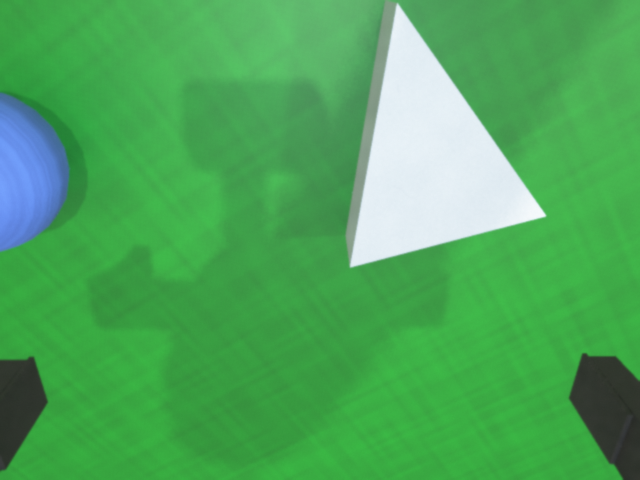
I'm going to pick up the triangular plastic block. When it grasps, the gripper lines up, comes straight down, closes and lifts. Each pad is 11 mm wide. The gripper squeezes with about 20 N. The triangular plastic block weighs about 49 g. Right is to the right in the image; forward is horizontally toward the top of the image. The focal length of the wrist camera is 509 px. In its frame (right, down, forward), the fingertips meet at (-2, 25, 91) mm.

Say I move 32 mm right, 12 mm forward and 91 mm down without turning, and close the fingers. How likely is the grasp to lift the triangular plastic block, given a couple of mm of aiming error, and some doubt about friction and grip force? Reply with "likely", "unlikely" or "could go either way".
likely

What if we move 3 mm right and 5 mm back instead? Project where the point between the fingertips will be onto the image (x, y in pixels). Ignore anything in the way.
(324, 397)

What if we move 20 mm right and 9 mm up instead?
(433, 411)
